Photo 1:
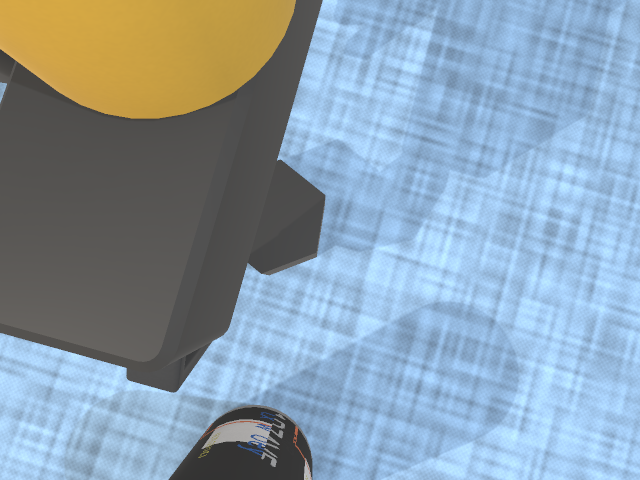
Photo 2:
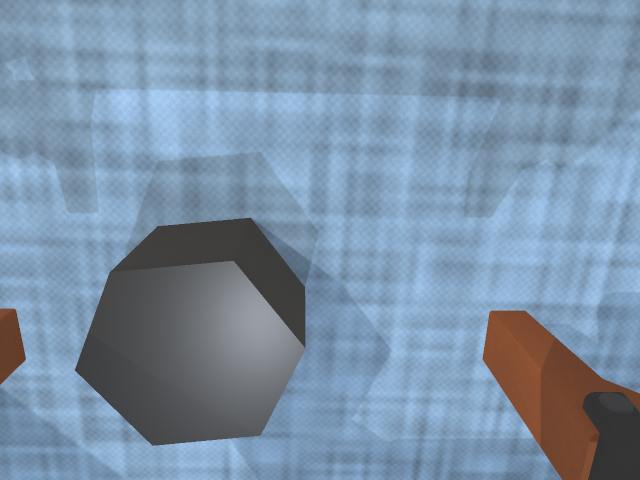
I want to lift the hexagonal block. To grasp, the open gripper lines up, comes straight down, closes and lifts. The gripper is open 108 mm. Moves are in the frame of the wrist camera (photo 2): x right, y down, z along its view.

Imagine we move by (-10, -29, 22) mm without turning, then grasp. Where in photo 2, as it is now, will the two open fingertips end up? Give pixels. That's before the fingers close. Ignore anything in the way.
(36, 215) and (424, 219)

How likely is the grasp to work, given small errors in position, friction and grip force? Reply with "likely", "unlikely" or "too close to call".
unlikely

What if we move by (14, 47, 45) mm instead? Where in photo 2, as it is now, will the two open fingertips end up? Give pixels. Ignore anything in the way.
(153, 450) and (480, 448)

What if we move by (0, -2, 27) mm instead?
(80, 310) and (453, 311)

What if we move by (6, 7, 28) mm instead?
(103, 340) and (471, 340)
